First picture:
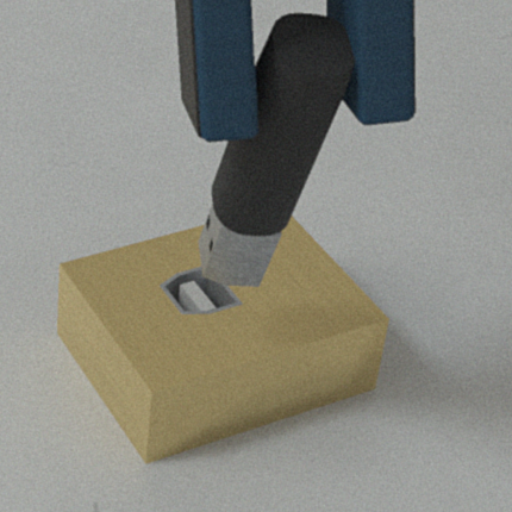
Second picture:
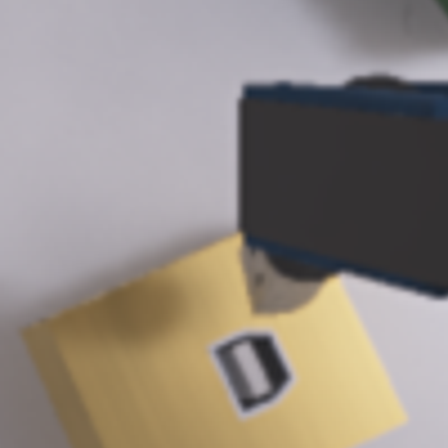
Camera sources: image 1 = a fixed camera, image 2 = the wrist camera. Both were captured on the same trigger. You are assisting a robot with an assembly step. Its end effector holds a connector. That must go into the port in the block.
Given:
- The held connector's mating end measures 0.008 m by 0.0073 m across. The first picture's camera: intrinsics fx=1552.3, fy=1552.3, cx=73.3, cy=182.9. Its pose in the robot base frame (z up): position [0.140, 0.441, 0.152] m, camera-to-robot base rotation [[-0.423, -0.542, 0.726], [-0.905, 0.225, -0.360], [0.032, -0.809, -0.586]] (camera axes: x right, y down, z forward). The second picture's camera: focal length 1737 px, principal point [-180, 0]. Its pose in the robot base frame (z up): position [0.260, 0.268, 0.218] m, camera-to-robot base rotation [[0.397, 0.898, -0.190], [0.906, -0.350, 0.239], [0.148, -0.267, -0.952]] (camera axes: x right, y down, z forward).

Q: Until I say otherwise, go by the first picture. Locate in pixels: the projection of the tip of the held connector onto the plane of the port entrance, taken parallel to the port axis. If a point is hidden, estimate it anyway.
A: [219, 334]
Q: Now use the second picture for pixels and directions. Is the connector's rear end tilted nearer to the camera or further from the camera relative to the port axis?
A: Nearer
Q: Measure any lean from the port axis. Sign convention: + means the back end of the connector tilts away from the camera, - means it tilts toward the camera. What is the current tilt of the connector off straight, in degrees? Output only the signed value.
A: -3
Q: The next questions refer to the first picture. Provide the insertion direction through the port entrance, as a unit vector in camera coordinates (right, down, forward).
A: [-0.03, 0.81, 0.59]
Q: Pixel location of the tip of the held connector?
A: [227, 261]
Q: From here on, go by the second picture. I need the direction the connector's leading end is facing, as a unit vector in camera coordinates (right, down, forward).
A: [-0.03, 0.52, 0.85]
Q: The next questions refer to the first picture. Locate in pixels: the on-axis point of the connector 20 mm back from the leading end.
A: [265, 165]
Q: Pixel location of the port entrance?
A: [198, 291]
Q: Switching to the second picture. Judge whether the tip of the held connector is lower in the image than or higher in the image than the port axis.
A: Higher
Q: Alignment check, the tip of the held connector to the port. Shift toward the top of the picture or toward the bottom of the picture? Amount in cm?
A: 0.9 cm down
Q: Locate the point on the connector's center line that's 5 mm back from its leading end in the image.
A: [286, 265]
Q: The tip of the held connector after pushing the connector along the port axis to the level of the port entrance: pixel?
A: [234, 294]
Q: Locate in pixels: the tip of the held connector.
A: [275, 282]
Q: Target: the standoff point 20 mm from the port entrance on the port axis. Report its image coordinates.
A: [324, 357]
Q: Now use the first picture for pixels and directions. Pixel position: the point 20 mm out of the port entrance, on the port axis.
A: [210, 175]
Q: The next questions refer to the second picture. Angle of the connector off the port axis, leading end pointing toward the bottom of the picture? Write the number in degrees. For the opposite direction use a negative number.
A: 17
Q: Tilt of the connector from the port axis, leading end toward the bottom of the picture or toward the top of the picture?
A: Down
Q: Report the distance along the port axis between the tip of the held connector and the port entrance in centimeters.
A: 1.3 cm
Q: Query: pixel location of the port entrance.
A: [254, 368]
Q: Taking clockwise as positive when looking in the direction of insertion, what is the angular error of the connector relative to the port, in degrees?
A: 21°
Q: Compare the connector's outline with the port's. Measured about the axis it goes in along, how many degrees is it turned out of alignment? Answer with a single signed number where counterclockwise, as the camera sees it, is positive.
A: -21 degrees
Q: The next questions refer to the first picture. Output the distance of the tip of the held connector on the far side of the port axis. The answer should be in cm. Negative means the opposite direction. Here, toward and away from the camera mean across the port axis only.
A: -0.9
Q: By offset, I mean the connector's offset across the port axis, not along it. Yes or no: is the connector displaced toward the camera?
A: Yes
